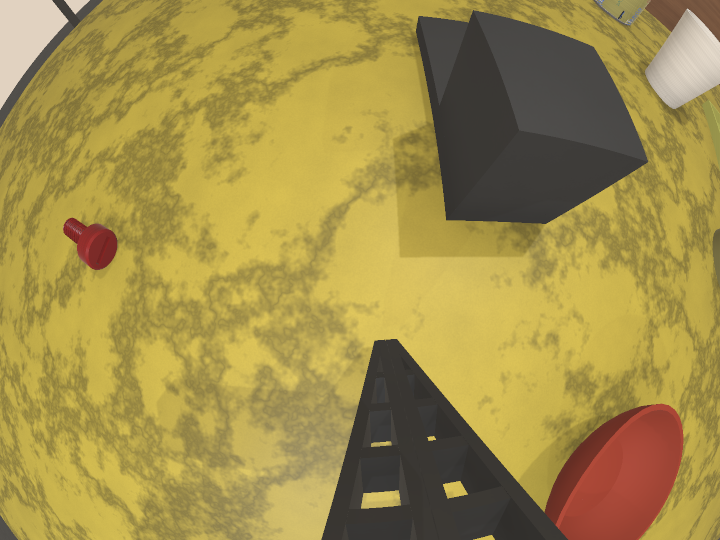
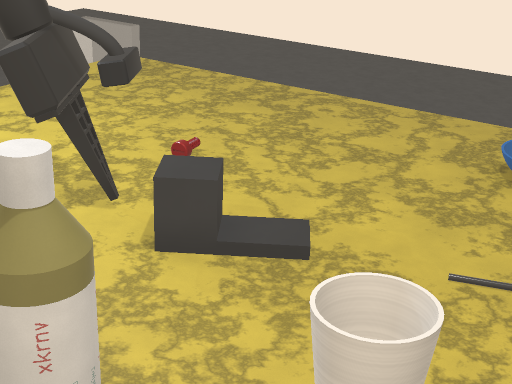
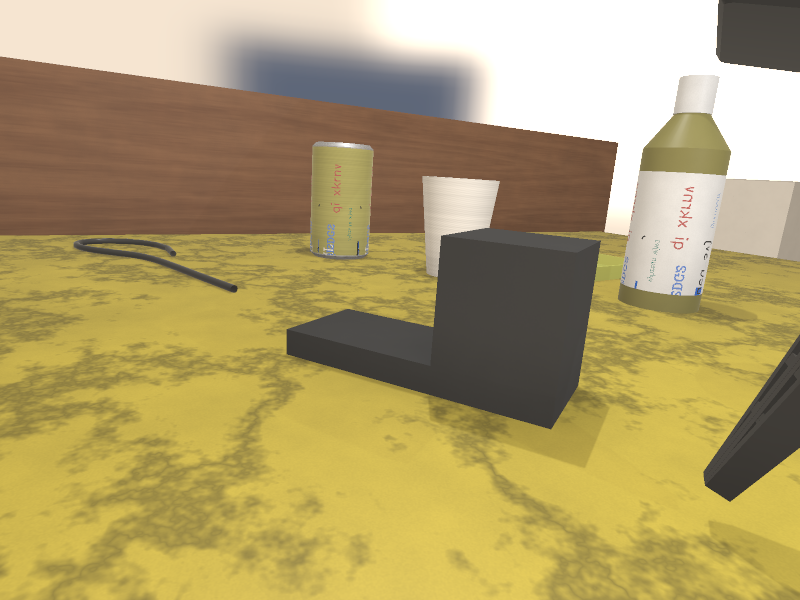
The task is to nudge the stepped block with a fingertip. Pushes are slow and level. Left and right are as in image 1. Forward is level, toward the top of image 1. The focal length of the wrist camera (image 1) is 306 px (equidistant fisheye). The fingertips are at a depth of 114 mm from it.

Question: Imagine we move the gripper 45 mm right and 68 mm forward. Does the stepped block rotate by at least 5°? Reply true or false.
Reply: false
